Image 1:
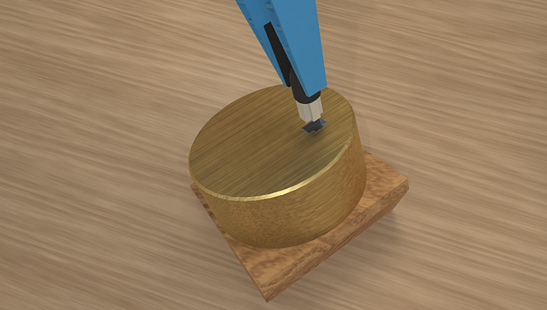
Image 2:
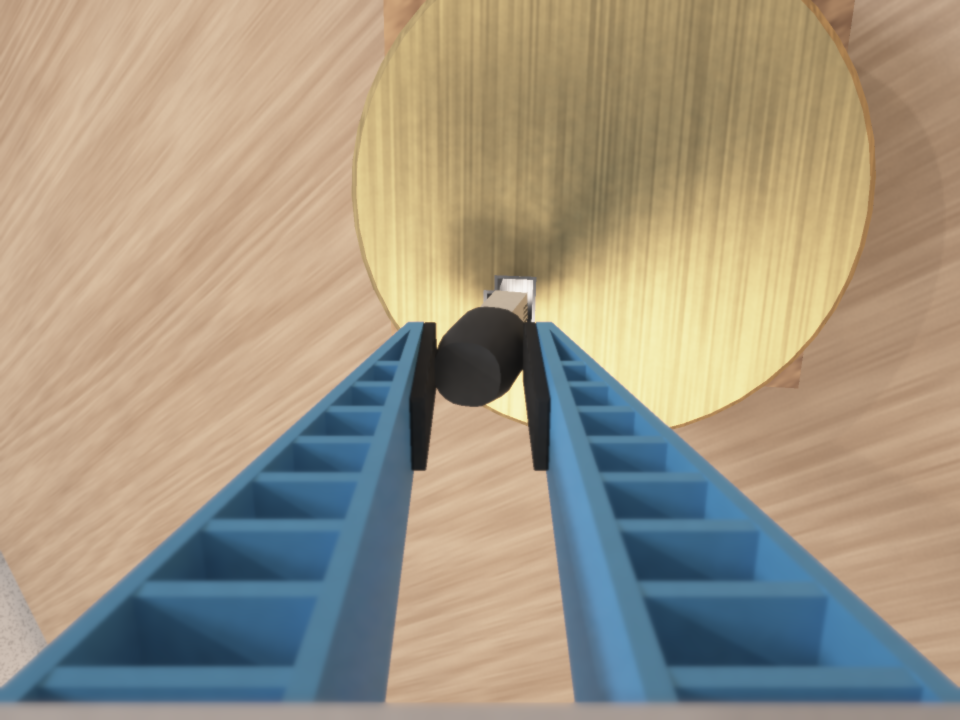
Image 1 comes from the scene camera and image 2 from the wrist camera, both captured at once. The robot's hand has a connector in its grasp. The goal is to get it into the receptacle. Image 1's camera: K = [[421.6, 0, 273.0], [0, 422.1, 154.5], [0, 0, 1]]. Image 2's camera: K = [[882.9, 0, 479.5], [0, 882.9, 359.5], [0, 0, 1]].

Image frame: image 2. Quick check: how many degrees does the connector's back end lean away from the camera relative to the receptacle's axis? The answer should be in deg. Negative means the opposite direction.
2

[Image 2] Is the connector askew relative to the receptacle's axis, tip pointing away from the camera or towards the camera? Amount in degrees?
towards, 2 degrees

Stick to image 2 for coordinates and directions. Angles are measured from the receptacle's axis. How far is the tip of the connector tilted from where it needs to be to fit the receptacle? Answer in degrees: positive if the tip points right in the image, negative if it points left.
+8°

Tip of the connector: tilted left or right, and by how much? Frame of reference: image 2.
Right by 8°
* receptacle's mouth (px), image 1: (314,125)
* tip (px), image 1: (311,115)
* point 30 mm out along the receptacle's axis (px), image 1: (301,81)
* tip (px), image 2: (511,318)
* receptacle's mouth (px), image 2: (514,307)
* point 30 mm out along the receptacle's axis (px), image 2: (500,355)
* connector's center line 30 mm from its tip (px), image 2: (471,369)
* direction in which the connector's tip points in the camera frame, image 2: [0.26, -0.33, 0.91]
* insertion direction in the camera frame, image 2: [0.12, -0.34, 0.93]
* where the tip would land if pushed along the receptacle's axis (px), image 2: (514,308)
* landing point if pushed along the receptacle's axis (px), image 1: (314,124)
